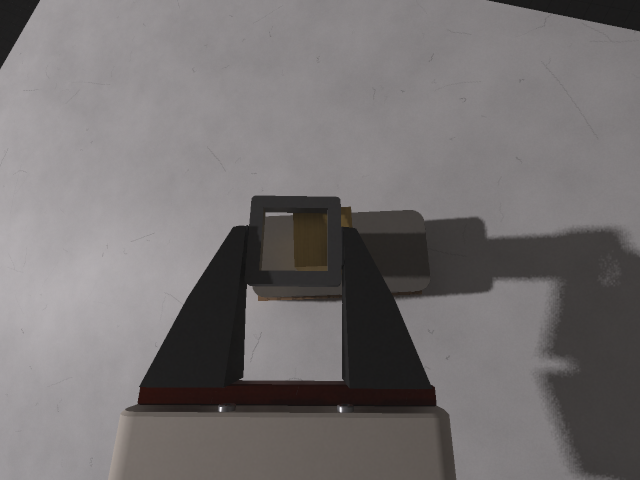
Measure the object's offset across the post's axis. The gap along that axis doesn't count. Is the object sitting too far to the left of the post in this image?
Yes
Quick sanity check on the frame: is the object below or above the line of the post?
Below
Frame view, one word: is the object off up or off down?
down
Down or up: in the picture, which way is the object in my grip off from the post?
down
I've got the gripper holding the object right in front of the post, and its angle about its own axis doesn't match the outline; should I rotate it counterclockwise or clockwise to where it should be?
Rotate it 2.9° counterclockwise.
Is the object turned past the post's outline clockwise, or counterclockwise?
clockwise
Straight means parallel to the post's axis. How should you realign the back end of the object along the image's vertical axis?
Tilt it down
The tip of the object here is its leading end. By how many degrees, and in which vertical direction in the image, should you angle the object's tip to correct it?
7.5° up
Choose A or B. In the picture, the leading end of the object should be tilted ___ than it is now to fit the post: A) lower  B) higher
B
